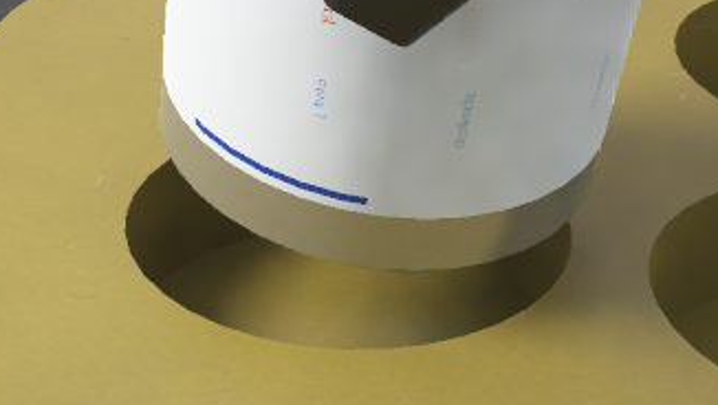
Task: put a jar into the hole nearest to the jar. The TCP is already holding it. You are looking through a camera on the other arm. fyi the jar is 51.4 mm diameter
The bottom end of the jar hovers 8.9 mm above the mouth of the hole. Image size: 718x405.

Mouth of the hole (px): (348, 221)
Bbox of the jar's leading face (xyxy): [177, 28, 573, 271]
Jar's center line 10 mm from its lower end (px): (388, 70)
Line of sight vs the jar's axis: 54 degrees
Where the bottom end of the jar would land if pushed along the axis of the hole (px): (373, 205)
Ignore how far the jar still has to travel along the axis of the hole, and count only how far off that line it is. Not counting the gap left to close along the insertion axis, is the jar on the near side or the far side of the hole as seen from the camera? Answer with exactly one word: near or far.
far
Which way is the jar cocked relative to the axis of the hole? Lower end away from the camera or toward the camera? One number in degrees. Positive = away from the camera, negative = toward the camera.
8
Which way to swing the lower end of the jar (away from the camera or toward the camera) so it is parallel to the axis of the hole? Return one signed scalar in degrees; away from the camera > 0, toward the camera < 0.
-8
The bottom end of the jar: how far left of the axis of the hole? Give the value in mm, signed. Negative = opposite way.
-3
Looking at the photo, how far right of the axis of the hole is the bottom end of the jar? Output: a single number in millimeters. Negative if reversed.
3
